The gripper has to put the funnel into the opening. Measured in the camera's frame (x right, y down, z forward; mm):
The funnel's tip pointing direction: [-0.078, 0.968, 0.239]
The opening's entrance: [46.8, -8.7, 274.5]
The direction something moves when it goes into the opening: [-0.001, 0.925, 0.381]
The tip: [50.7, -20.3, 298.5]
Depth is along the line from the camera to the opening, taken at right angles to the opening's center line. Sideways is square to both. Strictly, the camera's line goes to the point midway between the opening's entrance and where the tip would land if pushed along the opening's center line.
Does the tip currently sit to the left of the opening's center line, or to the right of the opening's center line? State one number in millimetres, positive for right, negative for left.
-0.9
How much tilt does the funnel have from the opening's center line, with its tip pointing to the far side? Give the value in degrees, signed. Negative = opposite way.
-9
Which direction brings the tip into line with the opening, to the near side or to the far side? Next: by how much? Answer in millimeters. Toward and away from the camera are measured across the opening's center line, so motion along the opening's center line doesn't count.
Near side, 26.9 mm
